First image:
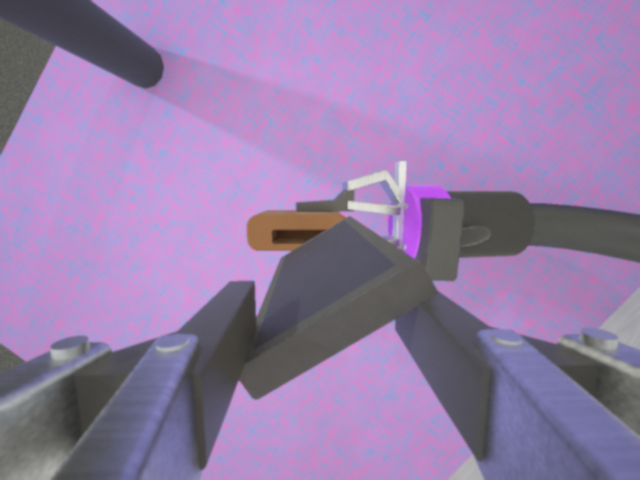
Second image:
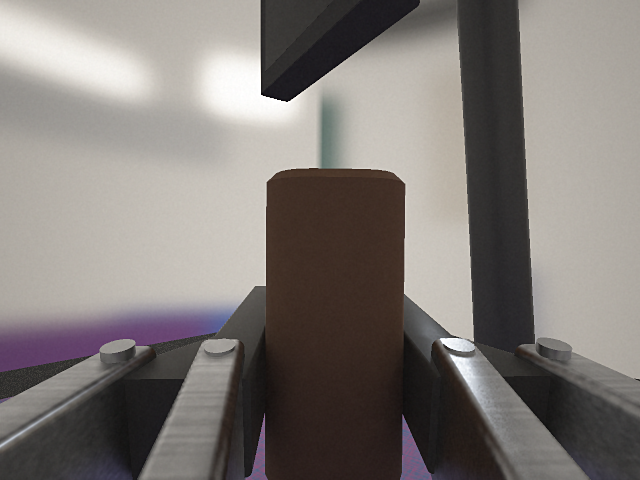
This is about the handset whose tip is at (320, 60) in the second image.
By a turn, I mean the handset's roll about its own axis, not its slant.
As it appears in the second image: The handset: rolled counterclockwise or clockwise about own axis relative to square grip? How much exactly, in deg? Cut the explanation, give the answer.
Clockwise, 31°

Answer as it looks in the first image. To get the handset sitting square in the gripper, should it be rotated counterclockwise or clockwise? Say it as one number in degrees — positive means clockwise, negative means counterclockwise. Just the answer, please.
31

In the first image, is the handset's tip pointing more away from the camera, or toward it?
Away

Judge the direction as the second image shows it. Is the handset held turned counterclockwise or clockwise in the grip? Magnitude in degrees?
Clockwise, 31°

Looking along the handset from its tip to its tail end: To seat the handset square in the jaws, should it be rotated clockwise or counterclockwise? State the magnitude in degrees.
Counterclockwise, 31°
